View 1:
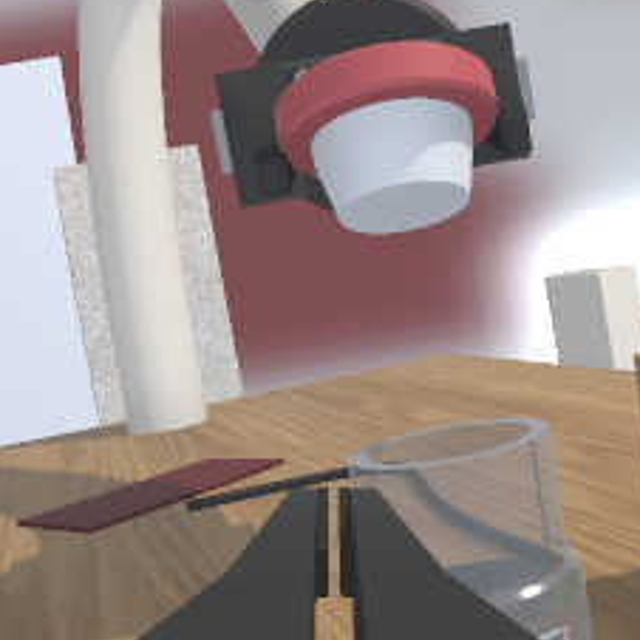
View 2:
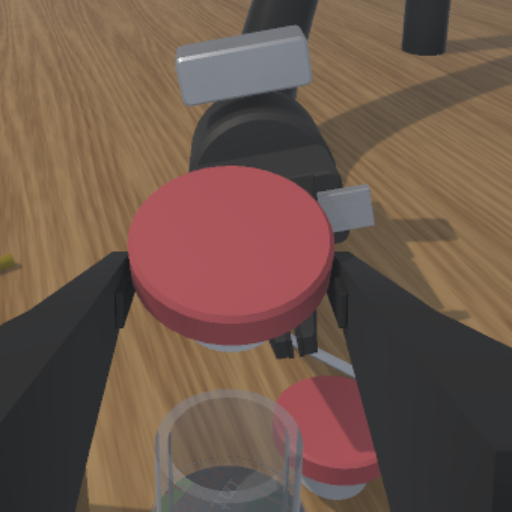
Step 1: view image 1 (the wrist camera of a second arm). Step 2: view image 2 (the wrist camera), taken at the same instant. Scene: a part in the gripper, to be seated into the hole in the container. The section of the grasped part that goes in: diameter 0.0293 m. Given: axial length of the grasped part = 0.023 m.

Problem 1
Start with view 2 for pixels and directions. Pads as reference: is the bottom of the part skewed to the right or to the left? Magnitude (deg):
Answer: 0°
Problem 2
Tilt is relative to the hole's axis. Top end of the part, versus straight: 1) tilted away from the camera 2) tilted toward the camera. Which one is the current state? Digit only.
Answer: 2
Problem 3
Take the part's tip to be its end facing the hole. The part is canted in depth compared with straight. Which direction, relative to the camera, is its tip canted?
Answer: Away from the camera
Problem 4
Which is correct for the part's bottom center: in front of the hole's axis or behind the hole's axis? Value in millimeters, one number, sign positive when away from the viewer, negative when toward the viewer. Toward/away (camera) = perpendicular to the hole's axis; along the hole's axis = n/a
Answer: -4
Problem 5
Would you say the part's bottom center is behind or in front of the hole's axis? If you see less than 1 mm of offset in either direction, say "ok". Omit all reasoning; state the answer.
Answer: in front
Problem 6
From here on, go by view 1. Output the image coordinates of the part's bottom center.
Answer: [405, 208]
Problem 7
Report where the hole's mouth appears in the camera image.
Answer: [448, 442]
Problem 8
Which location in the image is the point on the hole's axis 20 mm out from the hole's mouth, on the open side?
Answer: [428, 331]
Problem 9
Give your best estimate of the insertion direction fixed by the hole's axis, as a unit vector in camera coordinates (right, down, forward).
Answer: [0.18, 0.98, 0.03]
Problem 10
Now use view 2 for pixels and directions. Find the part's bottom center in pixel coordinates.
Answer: [230, 304]
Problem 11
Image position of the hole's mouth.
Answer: [228, 440]
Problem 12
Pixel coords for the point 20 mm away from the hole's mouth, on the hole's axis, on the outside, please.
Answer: [229, 373]
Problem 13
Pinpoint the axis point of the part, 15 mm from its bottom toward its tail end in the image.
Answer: [230, 259]
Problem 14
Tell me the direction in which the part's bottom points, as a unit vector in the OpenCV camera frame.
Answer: [0.00, 0.78, 0.63]
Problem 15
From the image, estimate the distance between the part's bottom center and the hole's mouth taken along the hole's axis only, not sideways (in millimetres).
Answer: 42
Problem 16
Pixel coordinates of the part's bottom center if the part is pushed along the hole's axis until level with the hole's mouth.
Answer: [228, 453]
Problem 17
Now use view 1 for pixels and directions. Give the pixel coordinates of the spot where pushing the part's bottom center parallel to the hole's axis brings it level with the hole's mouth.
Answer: [446, 438]
